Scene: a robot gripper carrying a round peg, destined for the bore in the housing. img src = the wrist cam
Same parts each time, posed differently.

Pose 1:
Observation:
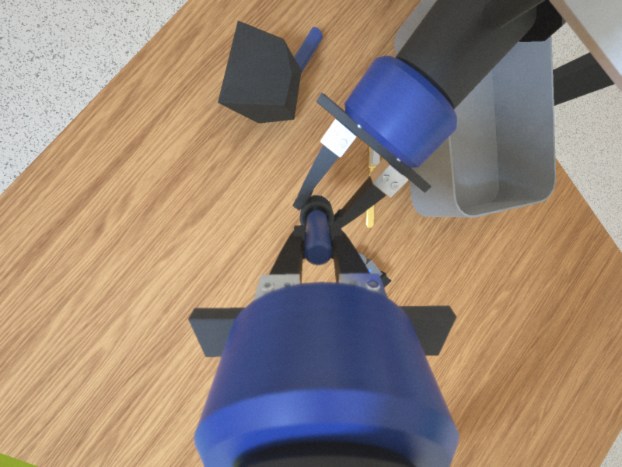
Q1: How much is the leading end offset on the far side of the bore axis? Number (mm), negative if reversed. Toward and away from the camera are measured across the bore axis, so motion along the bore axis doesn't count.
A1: 0.0
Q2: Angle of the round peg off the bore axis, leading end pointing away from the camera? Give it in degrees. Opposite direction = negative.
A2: 0
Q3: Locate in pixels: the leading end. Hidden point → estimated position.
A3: (316, 219)
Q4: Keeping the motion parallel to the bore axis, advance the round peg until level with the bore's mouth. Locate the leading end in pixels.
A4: (316, 218)
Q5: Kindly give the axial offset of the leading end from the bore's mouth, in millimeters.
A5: 1.6 mm

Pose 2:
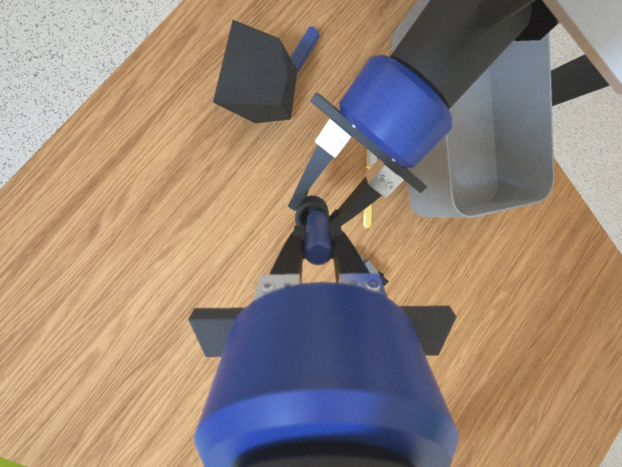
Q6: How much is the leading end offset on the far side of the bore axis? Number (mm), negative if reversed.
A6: 0.1
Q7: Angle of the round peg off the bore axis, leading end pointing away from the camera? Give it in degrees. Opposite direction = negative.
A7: 0
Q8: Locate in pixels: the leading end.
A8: (316, 219)
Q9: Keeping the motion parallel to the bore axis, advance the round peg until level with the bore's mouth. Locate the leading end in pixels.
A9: (316, 219)
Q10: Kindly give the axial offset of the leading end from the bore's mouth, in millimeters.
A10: 0.2 mm
